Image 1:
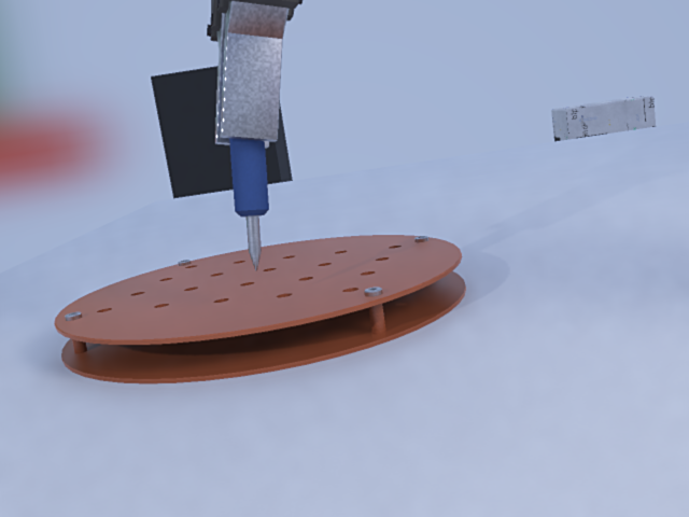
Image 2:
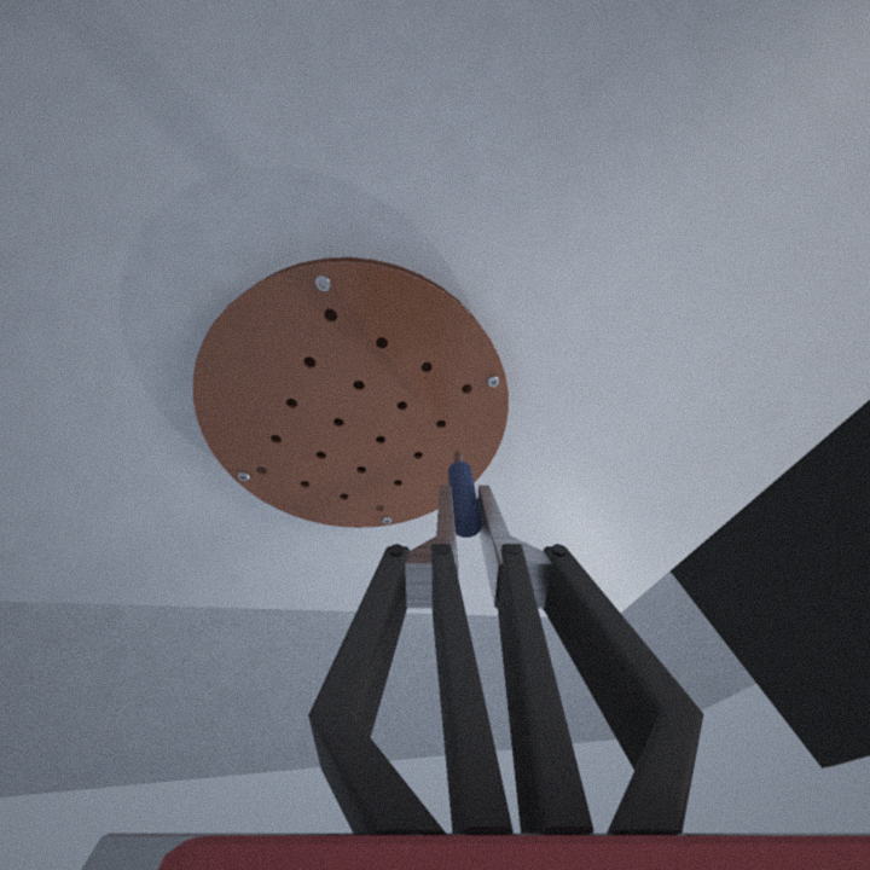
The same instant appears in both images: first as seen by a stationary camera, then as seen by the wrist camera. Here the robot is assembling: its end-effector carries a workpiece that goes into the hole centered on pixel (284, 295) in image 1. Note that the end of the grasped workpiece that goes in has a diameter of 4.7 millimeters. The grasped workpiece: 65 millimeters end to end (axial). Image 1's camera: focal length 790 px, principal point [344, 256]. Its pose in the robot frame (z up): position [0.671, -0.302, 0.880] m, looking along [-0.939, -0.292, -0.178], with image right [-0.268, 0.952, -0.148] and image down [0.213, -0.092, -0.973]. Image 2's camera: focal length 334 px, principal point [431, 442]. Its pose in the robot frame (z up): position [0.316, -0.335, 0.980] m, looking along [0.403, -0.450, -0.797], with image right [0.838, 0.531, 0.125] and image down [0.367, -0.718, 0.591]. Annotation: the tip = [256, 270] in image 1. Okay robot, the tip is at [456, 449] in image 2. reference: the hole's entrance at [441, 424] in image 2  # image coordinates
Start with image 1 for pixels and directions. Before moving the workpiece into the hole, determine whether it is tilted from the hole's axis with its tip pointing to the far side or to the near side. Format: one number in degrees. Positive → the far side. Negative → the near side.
-8
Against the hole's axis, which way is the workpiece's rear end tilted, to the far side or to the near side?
far side
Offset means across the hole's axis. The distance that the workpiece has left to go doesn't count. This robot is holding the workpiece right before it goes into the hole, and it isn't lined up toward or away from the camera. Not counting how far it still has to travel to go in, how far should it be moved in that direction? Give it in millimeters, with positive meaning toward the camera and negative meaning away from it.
-9.1 mm
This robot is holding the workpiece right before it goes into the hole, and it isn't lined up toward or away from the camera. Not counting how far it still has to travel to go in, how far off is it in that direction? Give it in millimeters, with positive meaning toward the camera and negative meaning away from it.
+9.1 mm
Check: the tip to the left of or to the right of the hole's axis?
left
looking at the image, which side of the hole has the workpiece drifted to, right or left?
left
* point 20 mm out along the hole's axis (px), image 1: [275, 244]
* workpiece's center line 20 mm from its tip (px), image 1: [252, 216]
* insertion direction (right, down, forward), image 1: [0.15, 0.97, 0.18]
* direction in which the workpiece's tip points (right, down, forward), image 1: [0.07, 1.00, 0.03]
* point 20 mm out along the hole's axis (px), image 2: [446, 444]
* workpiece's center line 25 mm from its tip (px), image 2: [460, 474]
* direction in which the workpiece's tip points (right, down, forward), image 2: [0.00, -0.50, 0.87]
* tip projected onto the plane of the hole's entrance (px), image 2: [453, 437]
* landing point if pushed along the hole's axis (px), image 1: [262, 304]
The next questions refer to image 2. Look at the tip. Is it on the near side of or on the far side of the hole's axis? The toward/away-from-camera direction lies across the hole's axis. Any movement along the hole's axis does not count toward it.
far side
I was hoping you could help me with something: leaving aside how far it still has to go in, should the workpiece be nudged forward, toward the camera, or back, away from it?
forward
